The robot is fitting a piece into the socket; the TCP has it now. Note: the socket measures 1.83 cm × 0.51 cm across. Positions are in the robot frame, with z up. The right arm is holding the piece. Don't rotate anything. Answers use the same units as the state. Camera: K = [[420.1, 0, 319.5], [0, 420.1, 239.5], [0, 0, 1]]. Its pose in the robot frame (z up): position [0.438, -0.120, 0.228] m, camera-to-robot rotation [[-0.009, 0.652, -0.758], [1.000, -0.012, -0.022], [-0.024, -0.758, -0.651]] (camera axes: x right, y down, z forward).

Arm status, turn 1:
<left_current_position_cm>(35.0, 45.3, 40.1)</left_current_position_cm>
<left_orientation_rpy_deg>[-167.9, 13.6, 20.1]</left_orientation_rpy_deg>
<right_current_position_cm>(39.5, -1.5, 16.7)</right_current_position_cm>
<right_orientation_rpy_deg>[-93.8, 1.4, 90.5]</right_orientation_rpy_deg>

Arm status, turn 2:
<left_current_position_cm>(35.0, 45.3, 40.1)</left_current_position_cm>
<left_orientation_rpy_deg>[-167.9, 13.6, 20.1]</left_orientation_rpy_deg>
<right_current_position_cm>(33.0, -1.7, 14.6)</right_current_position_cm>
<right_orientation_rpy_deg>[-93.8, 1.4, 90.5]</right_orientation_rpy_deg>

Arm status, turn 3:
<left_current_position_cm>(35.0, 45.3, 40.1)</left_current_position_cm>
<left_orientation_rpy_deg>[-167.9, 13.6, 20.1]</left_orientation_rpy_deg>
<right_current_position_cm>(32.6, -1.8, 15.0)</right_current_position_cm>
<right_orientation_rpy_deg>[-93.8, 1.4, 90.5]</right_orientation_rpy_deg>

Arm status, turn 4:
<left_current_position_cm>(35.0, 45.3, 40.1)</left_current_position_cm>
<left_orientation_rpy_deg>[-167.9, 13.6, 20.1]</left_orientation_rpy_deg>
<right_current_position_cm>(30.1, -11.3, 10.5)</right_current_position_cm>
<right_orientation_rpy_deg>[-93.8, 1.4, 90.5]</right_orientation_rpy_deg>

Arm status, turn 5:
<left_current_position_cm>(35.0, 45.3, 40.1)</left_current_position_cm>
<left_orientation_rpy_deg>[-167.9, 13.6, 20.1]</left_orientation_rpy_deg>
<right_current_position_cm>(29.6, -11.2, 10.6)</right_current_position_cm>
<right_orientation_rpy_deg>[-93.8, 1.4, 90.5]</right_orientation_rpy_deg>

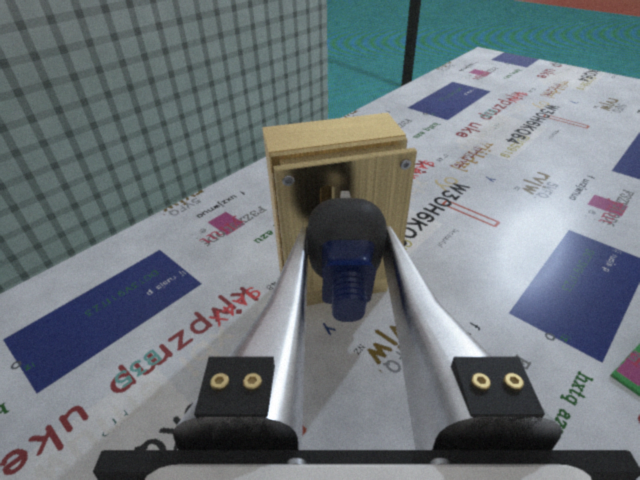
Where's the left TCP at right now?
(35.0, 45.3, 40.1)

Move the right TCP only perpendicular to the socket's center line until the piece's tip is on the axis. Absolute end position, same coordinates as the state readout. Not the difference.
(29.8, -11.9, 10.5)

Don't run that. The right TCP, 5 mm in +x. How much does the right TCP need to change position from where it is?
(0.5, 0.0, 0.0)
